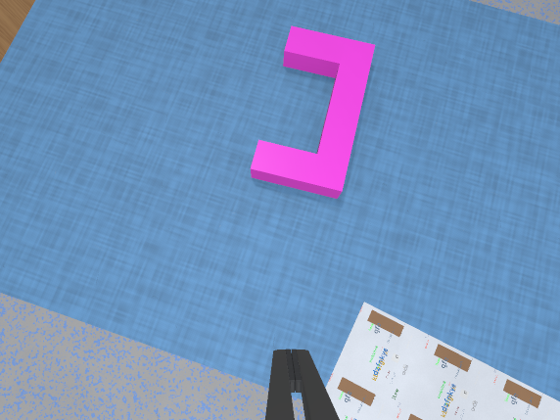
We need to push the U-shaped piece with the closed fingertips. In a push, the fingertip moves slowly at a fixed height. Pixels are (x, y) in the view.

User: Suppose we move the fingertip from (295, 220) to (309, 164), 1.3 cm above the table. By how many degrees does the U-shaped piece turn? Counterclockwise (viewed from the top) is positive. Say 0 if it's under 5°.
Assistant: 0
